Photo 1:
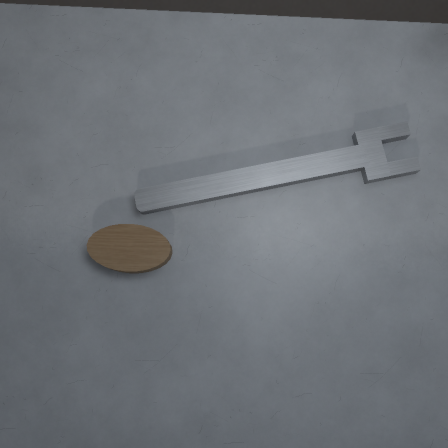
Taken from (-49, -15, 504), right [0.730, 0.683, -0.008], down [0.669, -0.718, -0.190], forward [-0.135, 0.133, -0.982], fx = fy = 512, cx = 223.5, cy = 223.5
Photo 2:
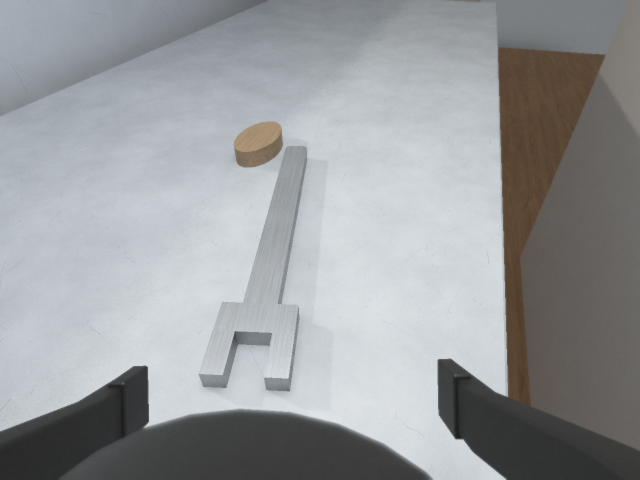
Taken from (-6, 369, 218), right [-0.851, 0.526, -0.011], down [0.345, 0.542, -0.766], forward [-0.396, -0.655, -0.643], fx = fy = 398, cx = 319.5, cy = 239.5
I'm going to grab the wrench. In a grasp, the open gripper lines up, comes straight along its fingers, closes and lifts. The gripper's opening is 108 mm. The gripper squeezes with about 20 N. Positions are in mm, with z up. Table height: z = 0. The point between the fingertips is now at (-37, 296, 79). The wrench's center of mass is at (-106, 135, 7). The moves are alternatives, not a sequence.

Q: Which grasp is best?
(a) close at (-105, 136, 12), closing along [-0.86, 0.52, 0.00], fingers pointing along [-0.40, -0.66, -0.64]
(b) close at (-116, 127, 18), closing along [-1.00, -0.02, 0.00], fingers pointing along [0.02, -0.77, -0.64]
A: (a)

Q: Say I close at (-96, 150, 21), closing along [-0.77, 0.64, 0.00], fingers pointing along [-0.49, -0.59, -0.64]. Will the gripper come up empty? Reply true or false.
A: true

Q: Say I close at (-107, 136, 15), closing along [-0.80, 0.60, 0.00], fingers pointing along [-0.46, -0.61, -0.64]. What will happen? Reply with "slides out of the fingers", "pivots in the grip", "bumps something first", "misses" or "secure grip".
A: secure grip
